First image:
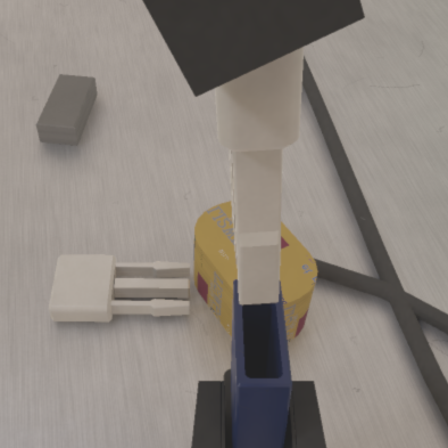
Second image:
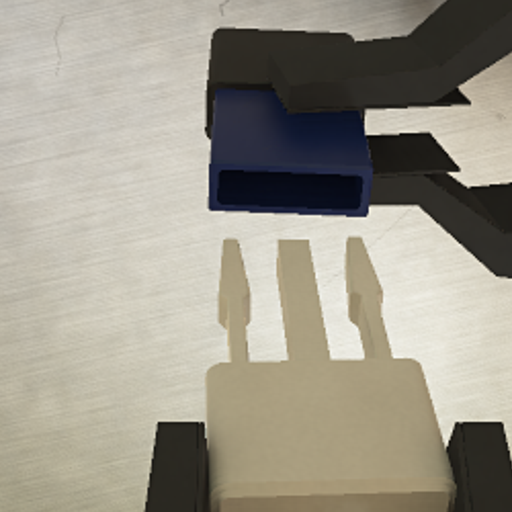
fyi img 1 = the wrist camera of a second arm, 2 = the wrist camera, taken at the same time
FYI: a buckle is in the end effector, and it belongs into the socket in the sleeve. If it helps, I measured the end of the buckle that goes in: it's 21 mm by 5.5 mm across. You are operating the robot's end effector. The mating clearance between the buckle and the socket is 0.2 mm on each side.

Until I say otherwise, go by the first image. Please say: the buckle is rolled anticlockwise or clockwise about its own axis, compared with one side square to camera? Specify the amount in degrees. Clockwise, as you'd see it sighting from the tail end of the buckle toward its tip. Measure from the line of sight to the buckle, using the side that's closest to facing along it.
4° anticlockwise
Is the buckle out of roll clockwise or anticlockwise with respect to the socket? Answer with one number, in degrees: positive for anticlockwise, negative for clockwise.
2
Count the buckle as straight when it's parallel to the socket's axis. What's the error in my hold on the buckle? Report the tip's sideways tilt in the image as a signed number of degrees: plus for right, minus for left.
3°
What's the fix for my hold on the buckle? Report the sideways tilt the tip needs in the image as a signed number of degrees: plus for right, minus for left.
-3°
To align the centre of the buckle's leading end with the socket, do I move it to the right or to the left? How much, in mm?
1.8 mm right
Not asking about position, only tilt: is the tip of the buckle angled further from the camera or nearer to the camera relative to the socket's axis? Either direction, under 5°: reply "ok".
ok
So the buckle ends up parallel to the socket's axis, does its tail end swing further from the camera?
Yes
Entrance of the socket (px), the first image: [260, 326]
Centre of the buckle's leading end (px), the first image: [253, 255]
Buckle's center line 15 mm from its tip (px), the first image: [252, 173]
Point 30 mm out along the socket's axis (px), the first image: [272, 172]
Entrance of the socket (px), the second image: [289, 190]
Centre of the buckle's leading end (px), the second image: [292, 254]
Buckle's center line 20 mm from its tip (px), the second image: [306, 347]
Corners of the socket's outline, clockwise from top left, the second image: [218, 169], [364, 175], [360, 210], [217, 204]
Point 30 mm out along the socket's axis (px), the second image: [296, 302]
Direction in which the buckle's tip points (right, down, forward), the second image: [-0.05, -0.56, 0.83]
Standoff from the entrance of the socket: 15.5 mm
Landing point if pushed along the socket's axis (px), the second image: [288, 200]
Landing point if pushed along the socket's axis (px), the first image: [249, 326]
